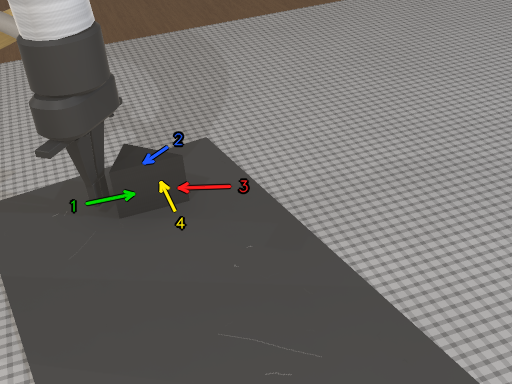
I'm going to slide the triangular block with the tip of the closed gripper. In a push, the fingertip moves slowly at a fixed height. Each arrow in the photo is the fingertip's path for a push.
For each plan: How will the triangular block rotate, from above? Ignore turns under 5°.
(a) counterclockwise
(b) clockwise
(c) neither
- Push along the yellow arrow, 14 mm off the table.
a
